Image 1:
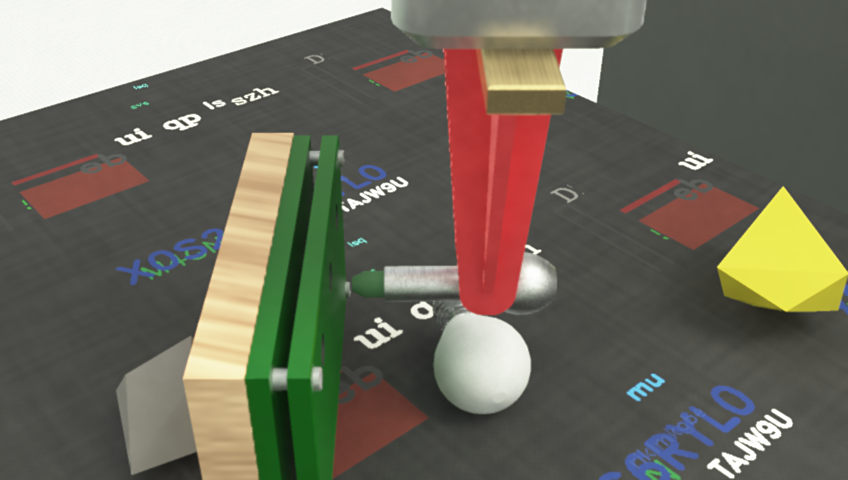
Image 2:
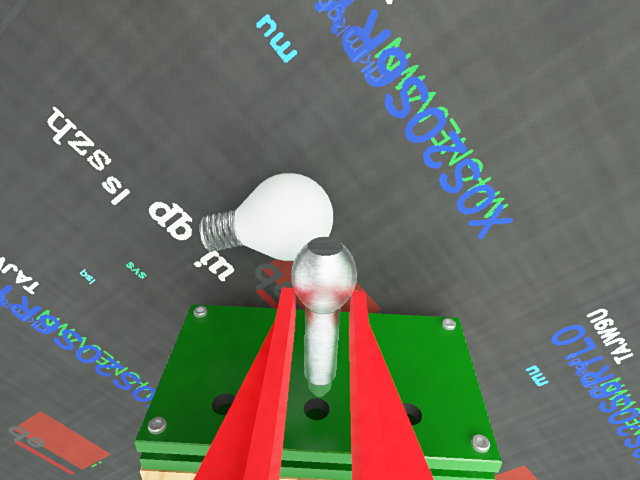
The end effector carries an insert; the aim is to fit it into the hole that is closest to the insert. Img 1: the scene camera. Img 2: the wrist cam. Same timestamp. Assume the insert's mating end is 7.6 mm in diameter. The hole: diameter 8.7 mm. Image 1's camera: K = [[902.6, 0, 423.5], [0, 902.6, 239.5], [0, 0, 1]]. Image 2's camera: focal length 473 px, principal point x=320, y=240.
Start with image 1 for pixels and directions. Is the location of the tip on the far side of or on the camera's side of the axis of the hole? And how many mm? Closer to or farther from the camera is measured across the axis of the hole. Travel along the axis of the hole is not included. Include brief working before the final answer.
Image 1: tip at x=352, y=284, hole at x=330, y=277
Image 2: tip at x=319, y=391, hole at x=316, y=408
Let g be the gap along the axis, d the offset away from image 1's camera, and s the offset downward in image 1
s ≈ 2.1 mm
In image 1 it looks 6.2 mm out along the axis: 1.0 g + 0.08 d = 6.2
In image 2 it looks 0.7 mm across the axis (right is positive): -0.78 d + 0.62 s = 0.7
Solving: g = 6.1 mm, d = 0.8 mm
Answer: 0.8 mm to the far side
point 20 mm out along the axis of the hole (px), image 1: x=400, y=276
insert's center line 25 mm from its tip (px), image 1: x=439, y=283
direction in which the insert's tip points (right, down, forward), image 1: [-1.00, 0.01, -0.02]
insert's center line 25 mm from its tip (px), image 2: x=321, y=336
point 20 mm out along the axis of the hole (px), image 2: x=318, y=367
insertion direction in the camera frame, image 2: [-0.03, 0.84, 0.54]
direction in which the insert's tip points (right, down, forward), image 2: [-0.03, 0.84, 0.54]
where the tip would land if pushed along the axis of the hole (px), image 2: x=318, y=403
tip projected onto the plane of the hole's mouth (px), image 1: x=330, y=284
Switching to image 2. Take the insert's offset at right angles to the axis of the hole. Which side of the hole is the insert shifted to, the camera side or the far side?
The far side, 2.1 mm.
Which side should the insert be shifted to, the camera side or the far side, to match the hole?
The camera side, 2.1 mm.
